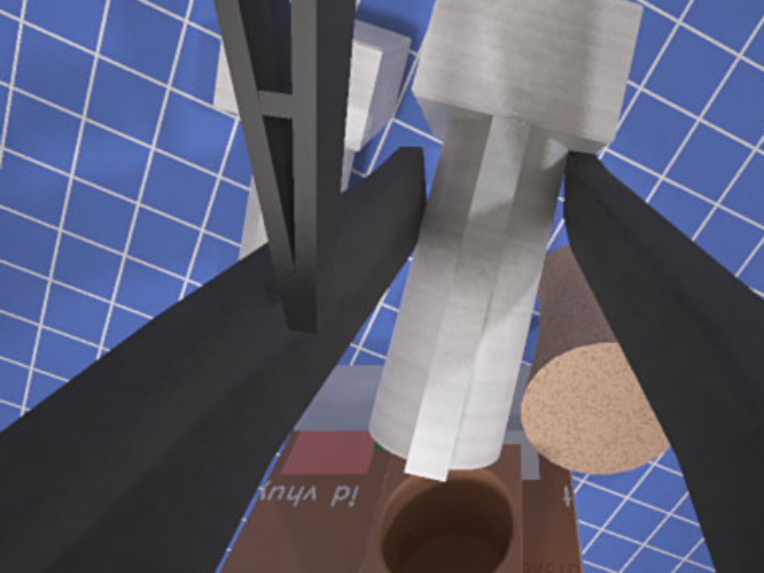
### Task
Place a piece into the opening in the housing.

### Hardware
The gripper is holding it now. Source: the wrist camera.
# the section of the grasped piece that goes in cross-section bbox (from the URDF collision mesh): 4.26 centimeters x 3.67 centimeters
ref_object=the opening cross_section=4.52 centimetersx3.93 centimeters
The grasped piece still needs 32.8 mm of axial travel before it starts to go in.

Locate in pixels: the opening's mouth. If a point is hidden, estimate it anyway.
[447, 520]
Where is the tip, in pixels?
[435, 436]
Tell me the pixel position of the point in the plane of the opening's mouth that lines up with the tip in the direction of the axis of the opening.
[441, 520]
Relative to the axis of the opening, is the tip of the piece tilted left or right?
left
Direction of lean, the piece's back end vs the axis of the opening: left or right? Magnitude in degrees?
18° right
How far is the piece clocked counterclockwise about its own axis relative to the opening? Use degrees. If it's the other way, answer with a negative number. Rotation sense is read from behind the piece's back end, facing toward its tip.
0
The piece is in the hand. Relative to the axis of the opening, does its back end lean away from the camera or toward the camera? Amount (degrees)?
25° away
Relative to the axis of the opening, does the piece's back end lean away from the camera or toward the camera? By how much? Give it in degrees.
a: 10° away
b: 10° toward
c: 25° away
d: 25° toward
c
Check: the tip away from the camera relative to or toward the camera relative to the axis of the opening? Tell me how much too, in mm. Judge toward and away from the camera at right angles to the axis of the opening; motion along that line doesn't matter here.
0.4 mm away
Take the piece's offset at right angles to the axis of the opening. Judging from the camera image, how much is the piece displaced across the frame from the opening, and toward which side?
1.8 mm toward the left
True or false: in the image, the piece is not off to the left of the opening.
False
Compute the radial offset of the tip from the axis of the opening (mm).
1.8
